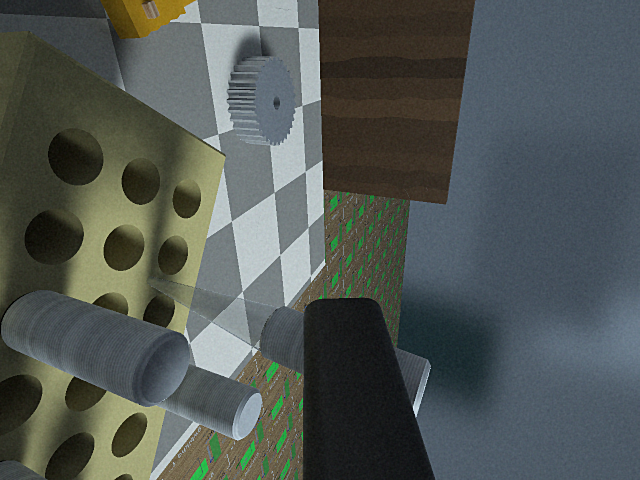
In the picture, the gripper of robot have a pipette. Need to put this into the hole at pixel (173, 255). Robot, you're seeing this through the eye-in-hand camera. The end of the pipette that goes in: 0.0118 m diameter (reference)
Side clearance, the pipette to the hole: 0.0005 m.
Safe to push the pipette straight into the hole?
No. Swing the pipette's tail end 5° toward the top of the picture, pivoting on its tip. Shift the pipette 9.0 mm toward the top of the picture and 6.6 mm to the far side. Then push it straight in.
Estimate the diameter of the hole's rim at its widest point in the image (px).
41
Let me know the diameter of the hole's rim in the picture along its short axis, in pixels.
29
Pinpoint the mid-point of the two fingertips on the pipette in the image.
(341, 348)
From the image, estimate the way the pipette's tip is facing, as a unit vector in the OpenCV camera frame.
[-0.89, -0.26, 0.37]
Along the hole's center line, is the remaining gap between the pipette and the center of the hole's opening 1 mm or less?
Yes
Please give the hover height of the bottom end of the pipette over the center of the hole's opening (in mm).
0.3
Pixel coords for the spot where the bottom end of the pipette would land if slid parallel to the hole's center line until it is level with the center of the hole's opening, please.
(149, 280)
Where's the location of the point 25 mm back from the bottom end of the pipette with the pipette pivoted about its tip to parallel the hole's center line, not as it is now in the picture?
(219, 298)
